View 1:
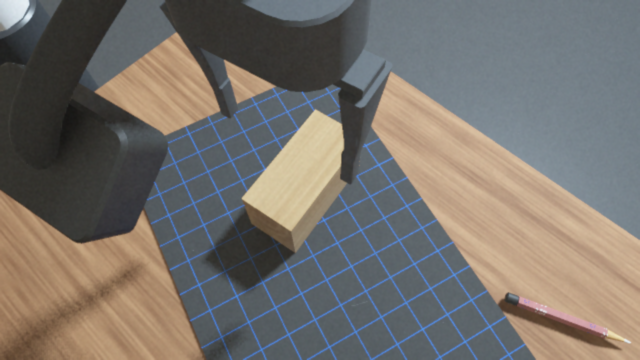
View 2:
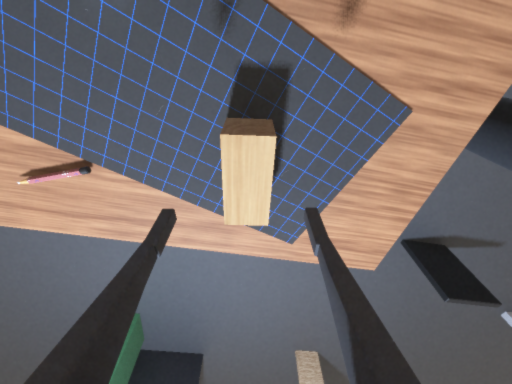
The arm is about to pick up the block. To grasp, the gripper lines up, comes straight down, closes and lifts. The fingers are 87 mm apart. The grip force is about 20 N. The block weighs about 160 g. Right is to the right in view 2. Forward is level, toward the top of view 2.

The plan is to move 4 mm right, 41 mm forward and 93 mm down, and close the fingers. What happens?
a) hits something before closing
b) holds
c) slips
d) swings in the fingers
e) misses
e

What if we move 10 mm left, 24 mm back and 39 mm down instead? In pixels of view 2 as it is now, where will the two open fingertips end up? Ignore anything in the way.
(182, 207) and (281, 206)

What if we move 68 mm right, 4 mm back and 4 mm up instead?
(276, 222) and (405, 221)
